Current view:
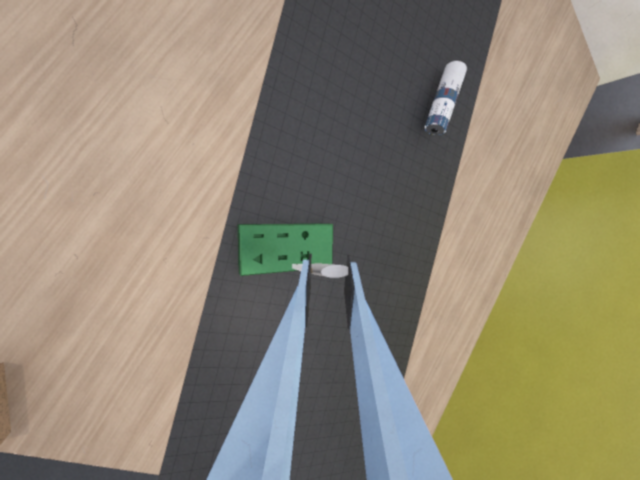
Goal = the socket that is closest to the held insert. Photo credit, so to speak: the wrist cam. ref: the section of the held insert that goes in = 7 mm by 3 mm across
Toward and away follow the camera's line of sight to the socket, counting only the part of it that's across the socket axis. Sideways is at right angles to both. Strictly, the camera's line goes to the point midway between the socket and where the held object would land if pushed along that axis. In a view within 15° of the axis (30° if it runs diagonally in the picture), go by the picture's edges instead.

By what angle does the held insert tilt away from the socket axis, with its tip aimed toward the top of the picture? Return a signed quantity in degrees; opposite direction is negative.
-6

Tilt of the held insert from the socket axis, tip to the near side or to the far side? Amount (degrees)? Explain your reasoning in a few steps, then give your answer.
Tip at (297, 266)
50 mm back along its center line: (321, 269)
If it were straight, that would be at (329, 283)
The difference has a component of 12.8 px to the near side
At about 1.58 px/mm, that's 12.8 / 1.58 = 8.1 mm
Its tail end leans asin(8.1 / 50) = 9° that way, so its tip points to the far side
Answer: Far side, 9°

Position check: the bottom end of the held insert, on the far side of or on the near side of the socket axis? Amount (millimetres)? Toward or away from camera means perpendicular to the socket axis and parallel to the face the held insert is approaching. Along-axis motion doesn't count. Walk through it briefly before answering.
Tip at (297, 266), socket at (282, 257)
Gap along the axis ≈ 29.5 mm
Pushed straight in, it lands at (284, 259)
Its miss has a component of 1.8 px to the far side
Scale that way ≈ 1.14 px/mm
Offset = 1.8 / 1.14 = 1.6 mm
Answer: Far side, 1.6 mm
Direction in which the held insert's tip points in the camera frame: [-0.35, 0.06, 0.94]
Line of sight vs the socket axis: 20°
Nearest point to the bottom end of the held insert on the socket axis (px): (295, 264)
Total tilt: 11°
